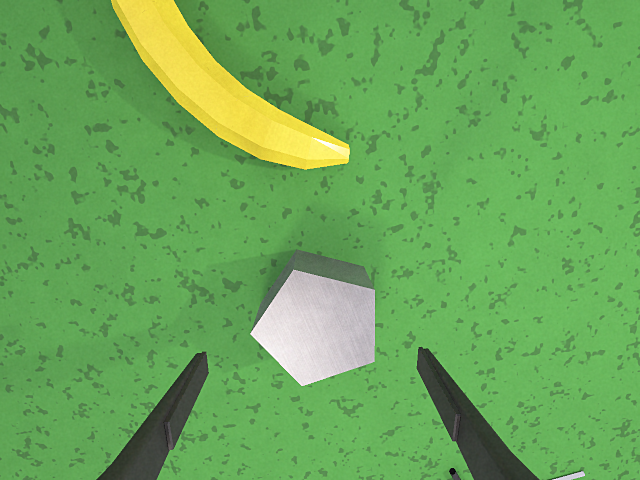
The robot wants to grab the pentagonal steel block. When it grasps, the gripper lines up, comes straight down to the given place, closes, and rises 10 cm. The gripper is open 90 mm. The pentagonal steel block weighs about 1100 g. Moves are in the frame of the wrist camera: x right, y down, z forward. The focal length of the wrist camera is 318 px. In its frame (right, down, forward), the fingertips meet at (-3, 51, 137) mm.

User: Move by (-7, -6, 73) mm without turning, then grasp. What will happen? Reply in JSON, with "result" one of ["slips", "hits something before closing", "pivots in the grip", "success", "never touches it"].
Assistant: {"result": "success"}

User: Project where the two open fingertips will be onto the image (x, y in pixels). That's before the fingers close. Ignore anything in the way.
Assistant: (237, 310) and (373, 307)
